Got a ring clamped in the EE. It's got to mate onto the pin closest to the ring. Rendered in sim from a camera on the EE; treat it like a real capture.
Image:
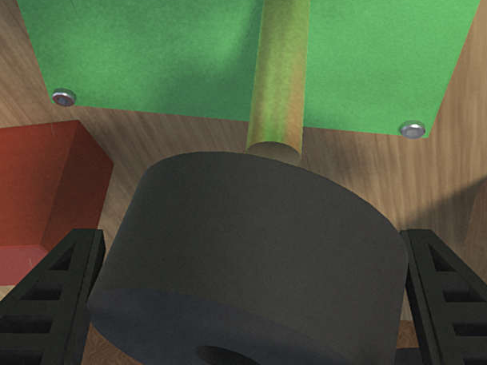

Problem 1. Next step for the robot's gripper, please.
Tilt the ring's tail end 10.2° right, pivoting on its leading end. Then slide it straight on.
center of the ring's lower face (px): x=268, y=231
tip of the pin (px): x=272, y=156
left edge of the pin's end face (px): x=245, y=154
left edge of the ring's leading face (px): x=139, y=195
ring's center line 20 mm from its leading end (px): x=233, y=350
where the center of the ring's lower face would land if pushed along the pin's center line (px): x=274, y=157
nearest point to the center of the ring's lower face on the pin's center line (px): x=266, y=230
